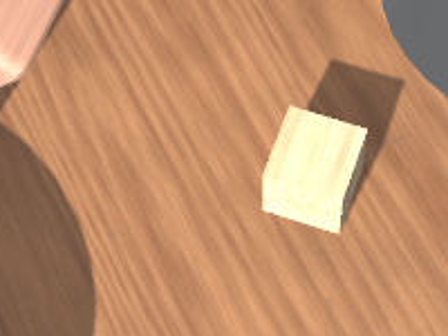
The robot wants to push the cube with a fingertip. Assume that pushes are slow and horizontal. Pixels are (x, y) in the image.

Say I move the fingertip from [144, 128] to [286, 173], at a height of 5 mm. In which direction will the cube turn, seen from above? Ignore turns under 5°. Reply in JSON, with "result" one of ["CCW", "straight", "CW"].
{"result": "straight"}

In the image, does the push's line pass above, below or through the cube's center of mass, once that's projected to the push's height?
Through it
